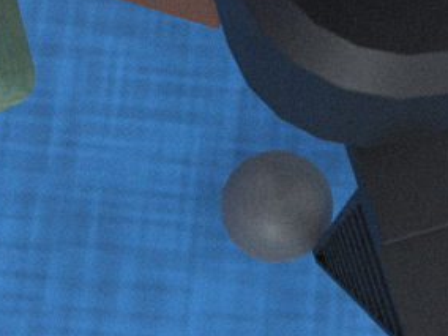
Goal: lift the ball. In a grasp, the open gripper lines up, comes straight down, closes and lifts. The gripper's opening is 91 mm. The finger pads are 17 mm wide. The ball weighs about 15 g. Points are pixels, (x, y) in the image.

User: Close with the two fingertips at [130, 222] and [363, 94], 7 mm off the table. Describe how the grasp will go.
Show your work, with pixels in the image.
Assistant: Way in: clear.
The fingers overlap it by 25 mm from their tips.
They meet a corner or a slope.
That's too steep for friction to hold.
Answer: It slips out as the fingers close.
